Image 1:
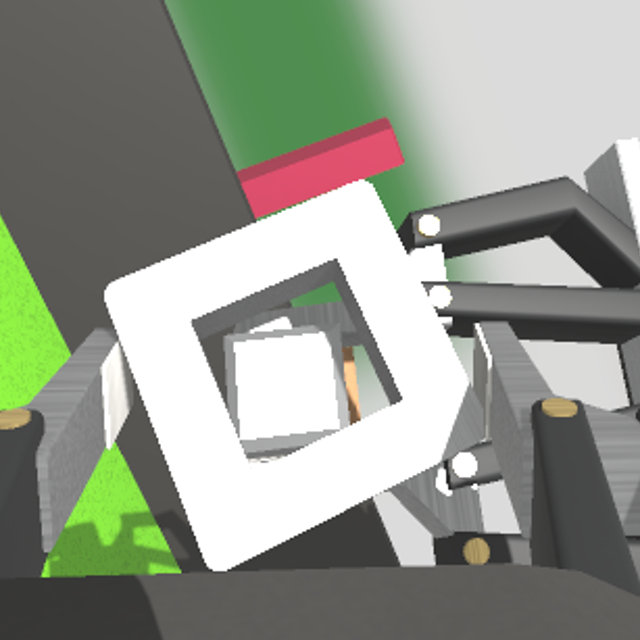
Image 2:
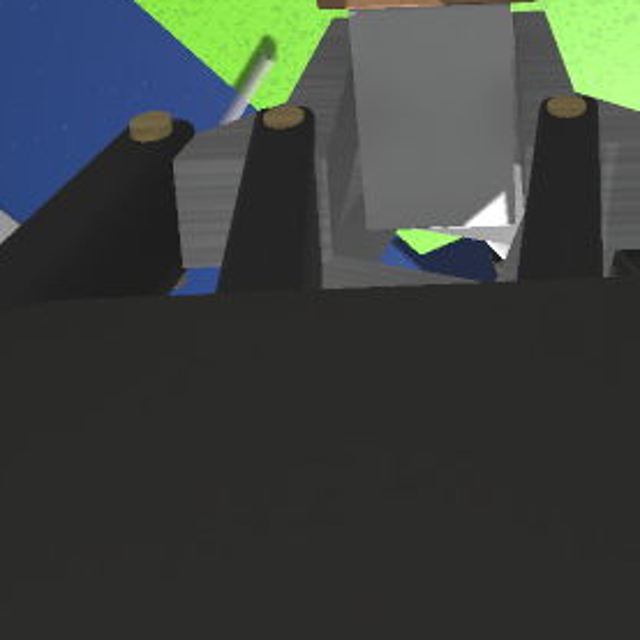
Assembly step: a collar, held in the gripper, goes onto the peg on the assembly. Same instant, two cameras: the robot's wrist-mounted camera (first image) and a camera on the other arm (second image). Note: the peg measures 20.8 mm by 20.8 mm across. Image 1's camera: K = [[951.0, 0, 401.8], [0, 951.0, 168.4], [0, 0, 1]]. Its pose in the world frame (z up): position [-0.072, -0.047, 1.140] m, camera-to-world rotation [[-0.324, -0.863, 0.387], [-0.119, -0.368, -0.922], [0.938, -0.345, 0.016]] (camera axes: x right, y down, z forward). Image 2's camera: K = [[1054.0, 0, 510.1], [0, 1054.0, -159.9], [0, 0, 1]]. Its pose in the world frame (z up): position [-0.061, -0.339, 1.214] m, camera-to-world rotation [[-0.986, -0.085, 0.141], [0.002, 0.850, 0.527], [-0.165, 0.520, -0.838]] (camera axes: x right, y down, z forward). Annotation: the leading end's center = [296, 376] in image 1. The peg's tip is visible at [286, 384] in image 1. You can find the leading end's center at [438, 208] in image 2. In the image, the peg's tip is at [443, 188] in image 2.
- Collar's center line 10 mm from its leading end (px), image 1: [296, 366]
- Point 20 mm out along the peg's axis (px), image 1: [279, 362]
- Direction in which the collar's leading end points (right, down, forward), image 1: [-0.10, 0.36, 0.93]
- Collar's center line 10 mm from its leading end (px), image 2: [442, 262]
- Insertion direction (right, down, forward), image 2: [-0.02, -0.93, -0.37]
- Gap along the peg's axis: 2 mm
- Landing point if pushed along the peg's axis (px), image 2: [437, 197]
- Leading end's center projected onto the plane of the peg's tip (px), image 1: [297, 378]

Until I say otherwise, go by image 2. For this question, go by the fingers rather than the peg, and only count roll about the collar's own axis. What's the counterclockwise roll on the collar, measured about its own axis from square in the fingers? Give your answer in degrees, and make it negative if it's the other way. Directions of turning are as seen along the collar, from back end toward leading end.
24.3

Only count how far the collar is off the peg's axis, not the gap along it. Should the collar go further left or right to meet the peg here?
right

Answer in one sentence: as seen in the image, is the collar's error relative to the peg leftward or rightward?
Its error is leftward.

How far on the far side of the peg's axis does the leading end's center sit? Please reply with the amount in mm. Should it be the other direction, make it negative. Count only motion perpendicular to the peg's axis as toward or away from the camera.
-2

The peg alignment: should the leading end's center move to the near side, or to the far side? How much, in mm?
Far side, 2 mm

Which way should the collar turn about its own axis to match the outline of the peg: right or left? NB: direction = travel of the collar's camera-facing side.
Right

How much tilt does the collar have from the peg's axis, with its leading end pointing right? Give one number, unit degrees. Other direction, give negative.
-1.2

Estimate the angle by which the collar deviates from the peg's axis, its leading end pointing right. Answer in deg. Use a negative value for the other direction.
-1.2

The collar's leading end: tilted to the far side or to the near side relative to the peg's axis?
Far side

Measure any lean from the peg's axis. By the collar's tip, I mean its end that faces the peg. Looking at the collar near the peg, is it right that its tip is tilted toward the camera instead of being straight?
No
